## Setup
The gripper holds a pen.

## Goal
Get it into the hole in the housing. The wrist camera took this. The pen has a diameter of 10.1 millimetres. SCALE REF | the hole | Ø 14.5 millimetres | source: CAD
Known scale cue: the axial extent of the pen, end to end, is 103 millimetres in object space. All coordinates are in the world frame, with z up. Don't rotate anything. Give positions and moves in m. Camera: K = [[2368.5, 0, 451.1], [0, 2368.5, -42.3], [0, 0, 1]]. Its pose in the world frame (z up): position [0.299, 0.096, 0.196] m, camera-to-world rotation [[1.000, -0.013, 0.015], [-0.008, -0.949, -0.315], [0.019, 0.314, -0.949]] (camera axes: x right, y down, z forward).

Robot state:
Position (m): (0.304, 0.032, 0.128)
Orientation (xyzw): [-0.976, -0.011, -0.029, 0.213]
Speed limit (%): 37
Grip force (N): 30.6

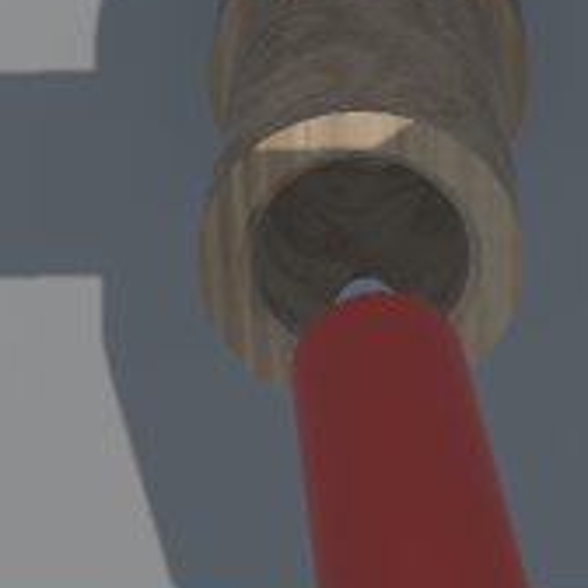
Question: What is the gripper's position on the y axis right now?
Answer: 0.032 m
